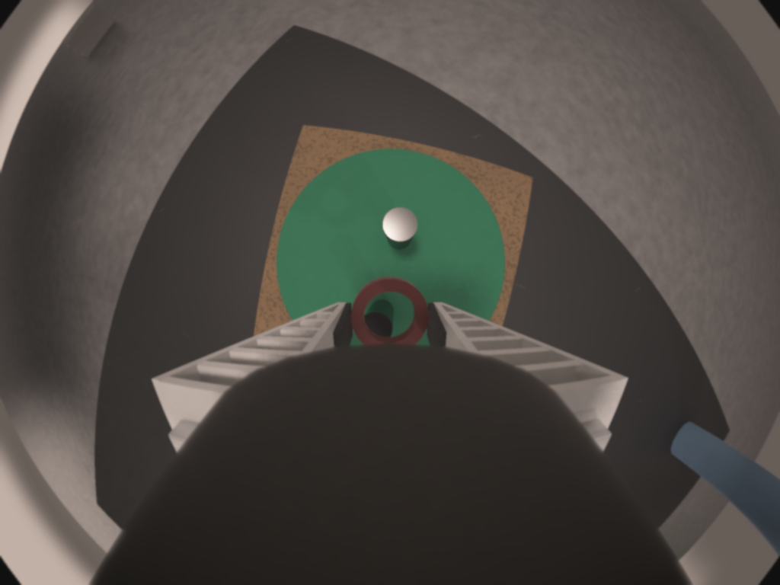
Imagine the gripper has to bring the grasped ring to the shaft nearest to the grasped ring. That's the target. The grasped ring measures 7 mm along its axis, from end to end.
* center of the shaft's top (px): [375, 328]
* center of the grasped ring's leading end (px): [389, 313]
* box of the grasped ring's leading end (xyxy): [352, 276, 425, 347]
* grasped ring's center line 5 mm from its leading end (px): [389, 316]
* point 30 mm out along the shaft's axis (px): [370, 343]
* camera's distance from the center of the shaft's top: 15.1 cm
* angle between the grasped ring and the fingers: 6°
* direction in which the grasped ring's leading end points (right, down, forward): [-0.08, -0.19, 0.98]

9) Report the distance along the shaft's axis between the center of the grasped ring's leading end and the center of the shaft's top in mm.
Can't tell exactly when looking along the axis: roughly 14 to 30 mm. A look from the side would help.
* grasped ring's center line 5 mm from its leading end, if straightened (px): [388, 315]
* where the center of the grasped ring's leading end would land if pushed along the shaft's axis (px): [390, 306]

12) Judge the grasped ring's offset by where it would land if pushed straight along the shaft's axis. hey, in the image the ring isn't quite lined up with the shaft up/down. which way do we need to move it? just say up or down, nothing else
down

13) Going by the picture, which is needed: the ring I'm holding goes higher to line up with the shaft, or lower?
lower

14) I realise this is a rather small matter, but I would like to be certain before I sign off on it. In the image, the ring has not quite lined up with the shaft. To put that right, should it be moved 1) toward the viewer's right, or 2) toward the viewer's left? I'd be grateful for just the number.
2

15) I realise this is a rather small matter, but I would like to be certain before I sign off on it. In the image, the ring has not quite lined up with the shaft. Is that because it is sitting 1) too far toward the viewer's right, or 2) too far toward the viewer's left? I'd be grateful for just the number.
1
